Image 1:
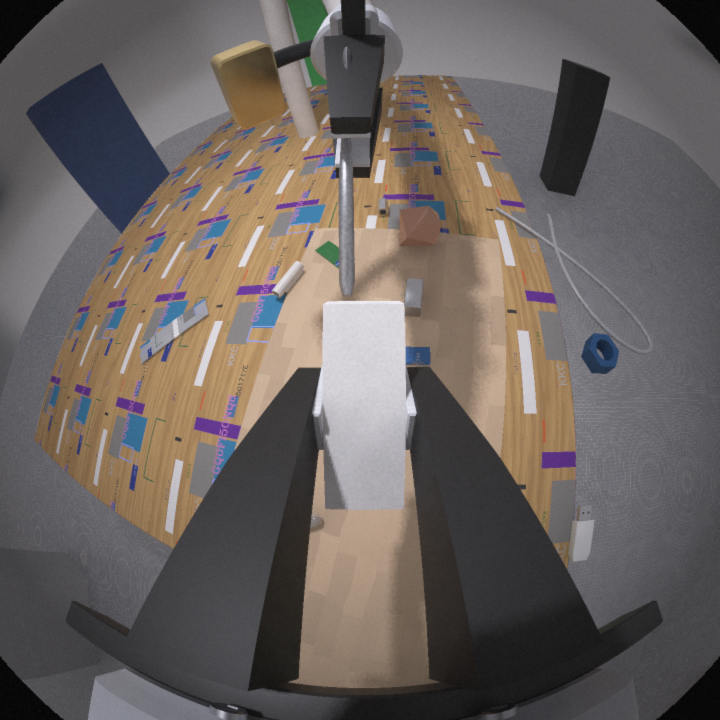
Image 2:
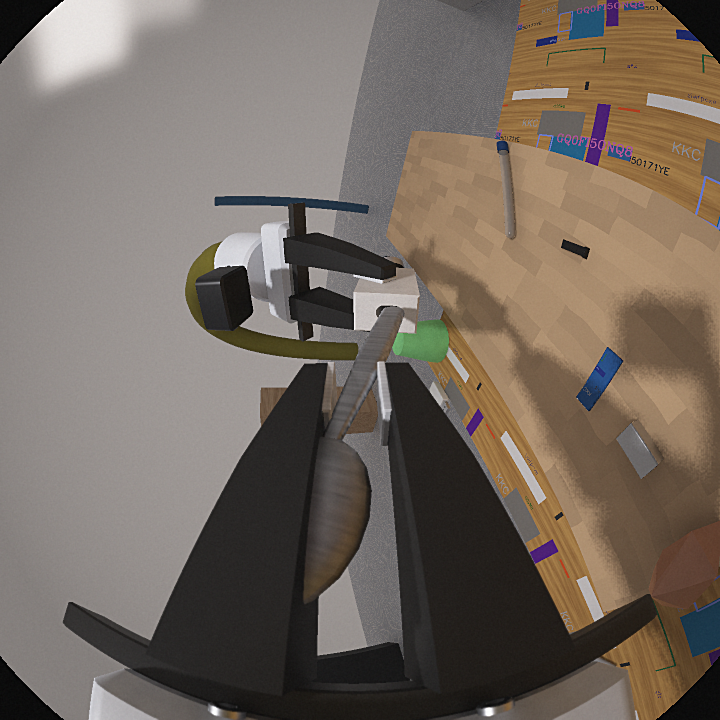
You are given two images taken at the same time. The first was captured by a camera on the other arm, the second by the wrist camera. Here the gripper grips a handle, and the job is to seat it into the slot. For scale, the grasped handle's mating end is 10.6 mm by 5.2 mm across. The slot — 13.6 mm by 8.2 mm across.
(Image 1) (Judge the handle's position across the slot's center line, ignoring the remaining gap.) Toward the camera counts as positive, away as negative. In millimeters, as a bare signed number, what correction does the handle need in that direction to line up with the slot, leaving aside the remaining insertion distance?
2.8
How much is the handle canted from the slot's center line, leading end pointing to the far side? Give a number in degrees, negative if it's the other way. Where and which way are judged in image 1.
9
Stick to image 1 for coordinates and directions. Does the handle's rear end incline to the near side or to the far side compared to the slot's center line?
Near side
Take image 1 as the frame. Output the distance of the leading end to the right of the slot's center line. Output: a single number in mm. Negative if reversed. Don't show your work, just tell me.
-4.9
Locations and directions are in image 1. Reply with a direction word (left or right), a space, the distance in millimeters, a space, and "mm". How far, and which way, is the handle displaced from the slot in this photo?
left 4.9 mm
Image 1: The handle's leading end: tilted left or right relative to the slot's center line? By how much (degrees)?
1° right
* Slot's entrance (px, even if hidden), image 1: [361, 314]
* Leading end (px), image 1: [347, 295]
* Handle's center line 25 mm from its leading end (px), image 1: [346, 225]
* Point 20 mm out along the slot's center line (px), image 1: [361, 257]
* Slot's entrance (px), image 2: [389, 313]
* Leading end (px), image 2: [394, 309]
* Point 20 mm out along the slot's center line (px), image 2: [388, 330]
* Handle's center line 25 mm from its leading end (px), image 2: [384, 332]
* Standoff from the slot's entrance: 7.3 mm
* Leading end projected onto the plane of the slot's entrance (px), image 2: [395, 304]
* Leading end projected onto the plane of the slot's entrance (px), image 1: [347, 316]
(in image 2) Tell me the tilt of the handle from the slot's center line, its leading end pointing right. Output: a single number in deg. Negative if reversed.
9
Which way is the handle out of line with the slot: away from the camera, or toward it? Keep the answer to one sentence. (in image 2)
It is out of line toward the camera.
